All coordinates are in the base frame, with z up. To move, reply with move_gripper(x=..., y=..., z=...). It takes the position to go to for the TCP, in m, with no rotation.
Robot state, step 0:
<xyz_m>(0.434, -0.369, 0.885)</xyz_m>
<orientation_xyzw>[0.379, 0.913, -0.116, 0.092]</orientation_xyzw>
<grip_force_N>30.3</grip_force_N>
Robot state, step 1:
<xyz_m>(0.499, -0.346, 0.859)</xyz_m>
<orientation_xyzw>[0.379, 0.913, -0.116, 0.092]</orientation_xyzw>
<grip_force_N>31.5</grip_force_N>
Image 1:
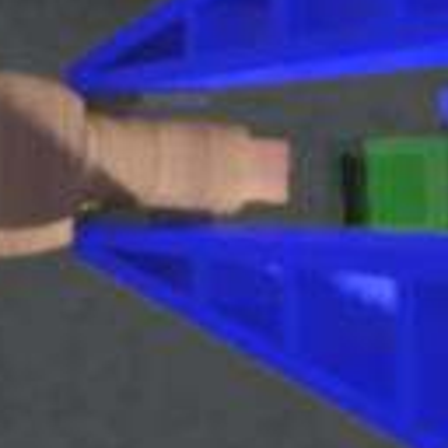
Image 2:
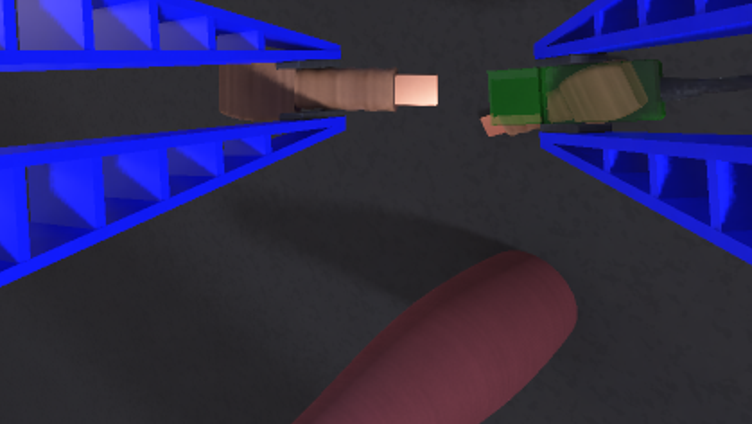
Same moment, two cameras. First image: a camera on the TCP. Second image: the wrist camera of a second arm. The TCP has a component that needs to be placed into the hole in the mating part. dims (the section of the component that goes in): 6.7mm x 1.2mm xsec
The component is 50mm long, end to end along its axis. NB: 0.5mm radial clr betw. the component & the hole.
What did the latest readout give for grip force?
31.5 N

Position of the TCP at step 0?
(0.434, -0.369, 0.885)
